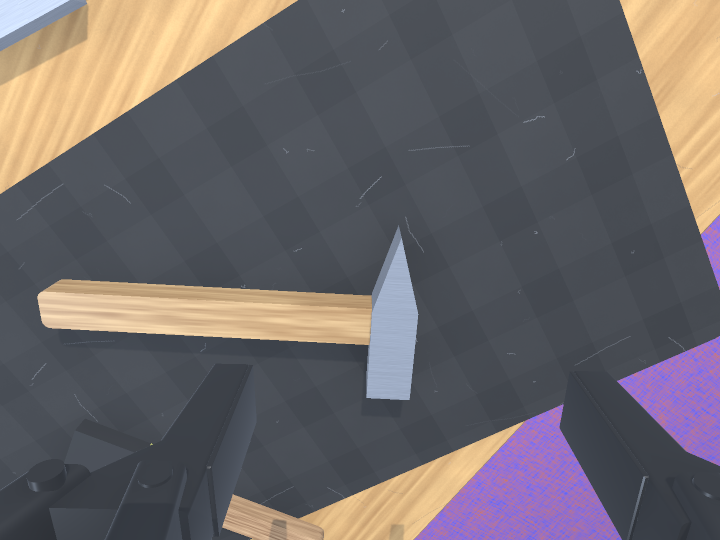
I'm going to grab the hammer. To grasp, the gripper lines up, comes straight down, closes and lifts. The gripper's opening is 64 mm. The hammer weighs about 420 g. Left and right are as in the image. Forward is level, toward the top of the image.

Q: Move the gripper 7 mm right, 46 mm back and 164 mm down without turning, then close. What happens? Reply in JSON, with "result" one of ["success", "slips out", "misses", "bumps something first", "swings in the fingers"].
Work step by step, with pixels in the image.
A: Open fingertips: [337, 291] and [454, 293]
Their height above the table: 19 mm
Way in: clear.
The fingers overlap it by 6 mm from their tips.
Width at the pads: 22 mm
Once gripped, the pads press on it about 15° from head-on.
Weight: about 420 g
Center of mass: [371, 326], 28 mm horizontally from the middle of where it's gripped
The pads can hold that.
Answer: {"result": "success"}

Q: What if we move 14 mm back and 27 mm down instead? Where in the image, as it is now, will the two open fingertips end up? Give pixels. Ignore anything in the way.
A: [279, 381] and [519, 386]

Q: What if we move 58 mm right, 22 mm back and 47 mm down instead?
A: [478, 365] and [685, 370]

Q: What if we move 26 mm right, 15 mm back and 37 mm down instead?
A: [377, 365] and [601, 369]

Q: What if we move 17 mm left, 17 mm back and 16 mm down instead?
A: [205, 415] and [462, 421]

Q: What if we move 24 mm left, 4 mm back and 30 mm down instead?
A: [191, 340] and [431, 344]
